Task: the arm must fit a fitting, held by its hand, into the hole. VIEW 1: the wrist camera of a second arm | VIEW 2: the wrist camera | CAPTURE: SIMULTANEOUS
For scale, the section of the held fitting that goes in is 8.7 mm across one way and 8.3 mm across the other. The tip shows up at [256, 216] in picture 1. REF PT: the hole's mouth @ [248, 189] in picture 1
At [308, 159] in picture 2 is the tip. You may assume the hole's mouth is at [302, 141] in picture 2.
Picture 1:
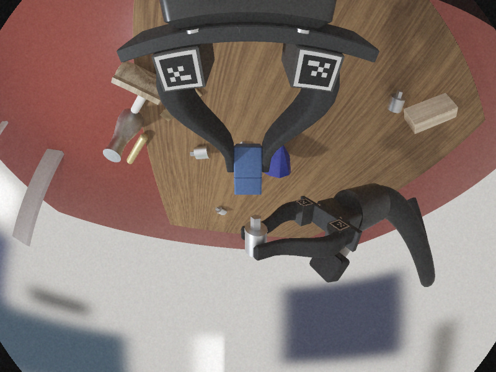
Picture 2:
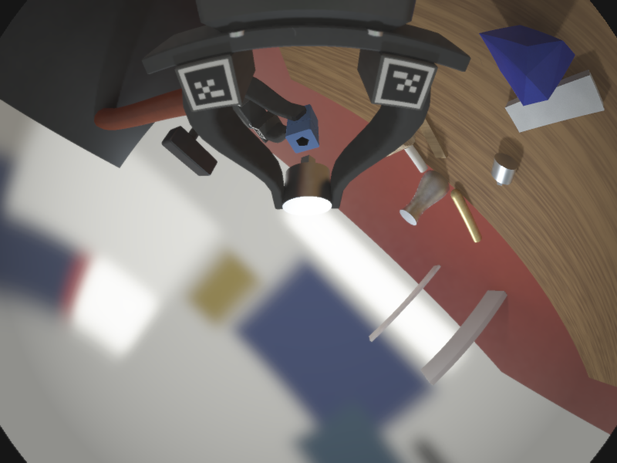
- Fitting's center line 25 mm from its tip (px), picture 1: [255, 241]
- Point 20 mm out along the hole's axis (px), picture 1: [248, 214]
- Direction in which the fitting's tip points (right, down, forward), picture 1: [0.00, -0.95, -0.31]
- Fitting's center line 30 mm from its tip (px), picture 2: [306, 201]
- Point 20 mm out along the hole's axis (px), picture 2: [302, 162]
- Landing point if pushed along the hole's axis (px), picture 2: [308, 132]
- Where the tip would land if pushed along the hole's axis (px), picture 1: [256, 186]

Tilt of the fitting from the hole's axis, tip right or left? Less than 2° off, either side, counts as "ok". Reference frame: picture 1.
ok

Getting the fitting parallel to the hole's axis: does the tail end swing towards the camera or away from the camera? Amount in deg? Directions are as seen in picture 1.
Away, 1°

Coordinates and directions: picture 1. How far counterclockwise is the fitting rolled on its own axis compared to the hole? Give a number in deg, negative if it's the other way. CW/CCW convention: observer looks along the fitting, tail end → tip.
-12

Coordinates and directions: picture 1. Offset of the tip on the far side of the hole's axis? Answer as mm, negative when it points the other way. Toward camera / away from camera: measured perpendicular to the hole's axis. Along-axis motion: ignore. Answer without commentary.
6.9

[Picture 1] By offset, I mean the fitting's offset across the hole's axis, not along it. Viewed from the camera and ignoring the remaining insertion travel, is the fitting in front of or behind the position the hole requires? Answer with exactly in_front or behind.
behind

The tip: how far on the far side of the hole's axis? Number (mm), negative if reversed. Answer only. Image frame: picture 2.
-8.8

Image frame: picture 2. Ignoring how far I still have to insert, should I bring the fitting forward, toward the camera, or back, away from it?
I should bring it back.
